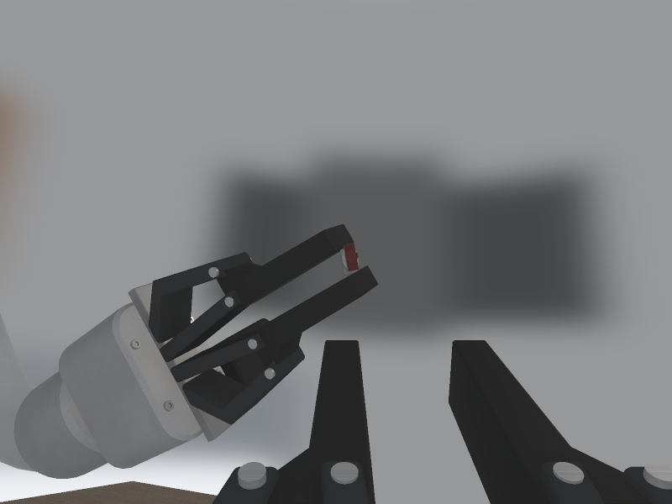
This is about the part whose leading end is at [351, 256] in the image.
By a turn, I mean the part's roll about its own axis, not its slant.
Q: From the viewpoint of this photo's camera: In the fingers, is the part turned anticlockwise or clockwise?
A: Clockwise
